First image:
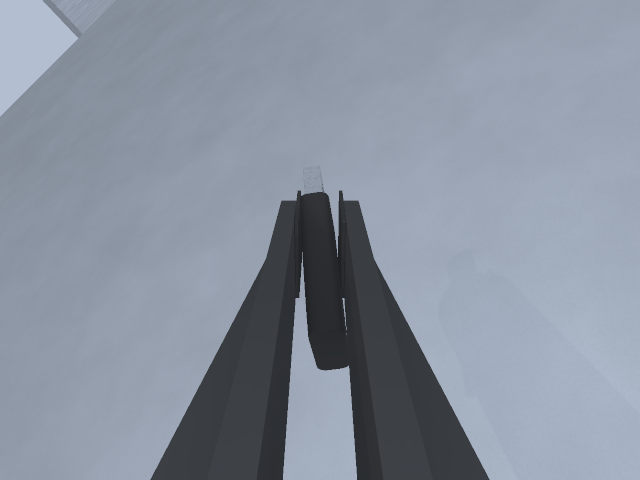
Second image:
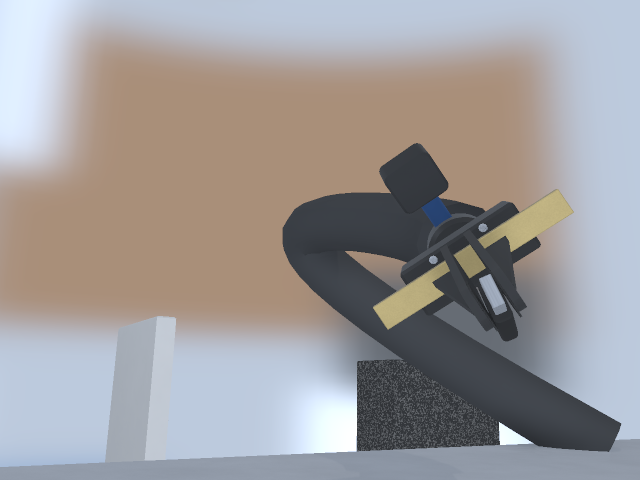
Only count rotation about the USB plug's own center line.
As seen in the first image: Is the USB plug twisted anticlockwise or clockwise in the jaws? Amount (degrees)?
anticlockwise, 7°

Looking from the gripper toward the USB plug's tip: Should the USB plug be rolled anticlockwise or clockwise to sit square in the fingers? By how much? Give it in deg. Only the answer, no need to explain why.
clockwise, 7°

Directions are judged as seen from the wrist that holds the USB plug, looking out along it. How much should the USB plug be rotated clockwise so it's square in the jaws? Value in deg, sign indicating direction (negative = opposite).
+7

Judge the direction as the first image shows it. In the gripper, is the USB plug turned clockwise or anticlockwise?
anticlockwise
